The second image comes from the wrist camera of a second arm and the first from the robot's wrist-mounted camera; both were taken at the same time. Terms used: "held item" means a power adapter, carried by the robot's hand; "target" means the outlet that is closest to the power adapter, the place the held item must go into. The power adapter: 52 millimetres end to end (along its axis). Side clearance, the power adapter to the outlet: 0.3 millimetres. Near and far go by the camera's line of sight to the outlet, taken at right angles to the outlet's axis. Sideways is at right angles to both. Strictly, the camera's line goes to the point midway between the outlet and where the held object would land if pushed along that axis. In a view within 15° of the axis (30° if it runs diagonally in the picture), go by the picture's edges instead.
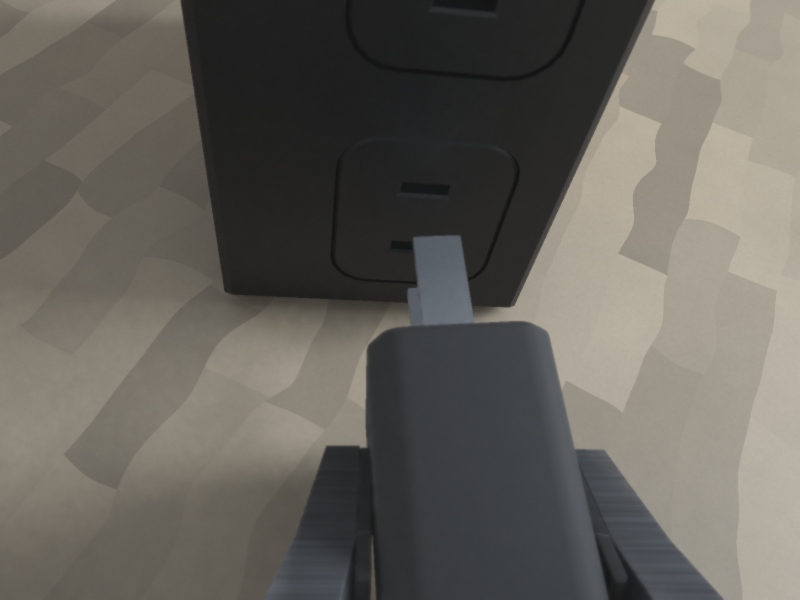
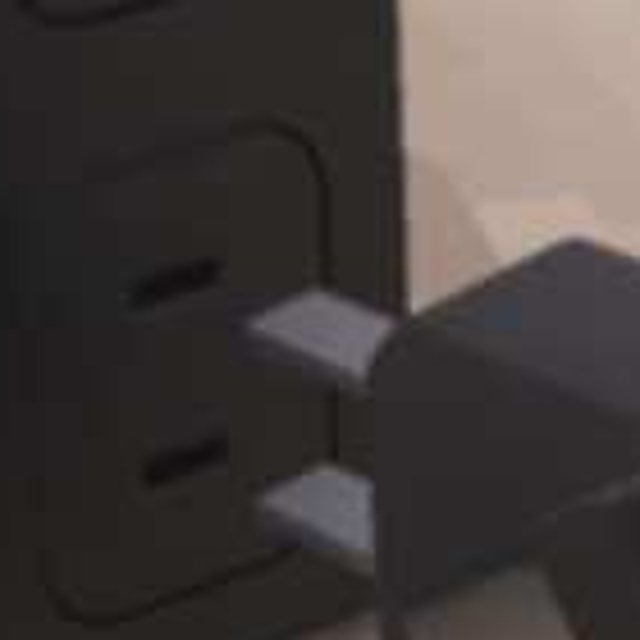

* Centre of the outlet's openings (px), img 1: [418, 220]
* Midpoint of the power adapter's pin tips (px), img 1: [431, 264]
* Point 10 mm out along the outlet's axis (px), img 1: [421, 274]
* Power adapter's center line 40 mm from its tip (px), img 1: [470, 559]
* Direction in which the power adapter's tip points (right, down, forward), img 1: [-0.08, -0.85, 0.52]
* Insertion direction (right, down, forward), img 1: [-0.03, -0.82, 0.57]
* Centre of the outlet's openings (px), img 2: [184, 375]
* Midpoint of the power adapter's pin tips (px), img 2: [282, 403]
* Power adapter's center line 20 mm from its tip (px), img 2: [511, 506]
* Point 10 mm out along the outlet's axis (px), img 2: [283, 418]
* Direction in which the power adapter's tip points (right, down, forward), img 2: [-0.62, -0.26, 0.74]
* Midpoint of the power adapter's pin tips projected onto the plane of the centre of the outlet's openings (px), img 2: [203, 369]
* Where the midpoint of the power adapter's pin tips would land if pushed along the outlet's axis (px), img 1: [428, 221]
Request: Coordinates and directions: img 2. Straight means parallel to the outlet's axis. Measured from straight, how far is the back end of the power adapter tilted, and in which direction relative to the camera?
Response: 5°, away from the camera
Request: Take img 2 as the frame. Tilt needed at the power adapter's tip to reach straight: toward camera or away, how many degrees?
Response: Away, 5°
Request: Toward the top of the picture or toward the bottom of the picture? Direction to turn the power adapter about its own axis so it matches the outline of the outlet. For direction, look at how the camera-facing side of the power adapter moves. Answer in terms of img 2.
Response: Up
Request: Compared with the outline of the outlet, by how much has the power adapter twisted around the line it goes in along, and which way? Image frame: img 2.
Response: Anticlockwise, 4°.
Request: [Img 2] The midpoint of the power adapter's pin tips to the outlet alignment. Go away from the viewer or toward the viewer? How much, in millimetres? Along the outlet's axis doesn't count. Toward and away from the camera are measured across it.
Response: Toward, 1.3 mm
